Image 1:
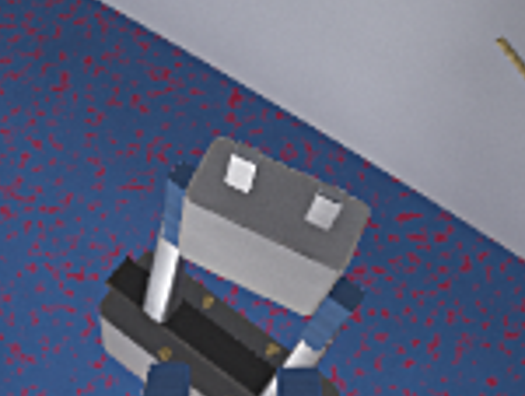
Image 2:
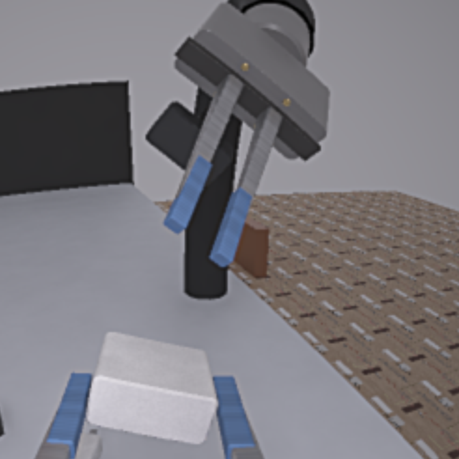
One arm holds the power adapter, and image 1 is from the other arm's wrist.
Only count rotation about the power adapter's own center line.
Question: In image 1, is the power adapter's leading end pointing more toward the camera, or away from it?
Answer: Toward
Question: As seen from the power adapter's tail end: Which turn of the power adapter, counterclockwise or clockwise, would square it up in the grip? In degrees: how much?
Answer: Counterclockwise, 12 degrees
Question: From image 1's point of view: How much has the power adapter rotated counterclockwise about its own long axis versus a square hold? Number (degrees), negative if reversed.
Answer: +12
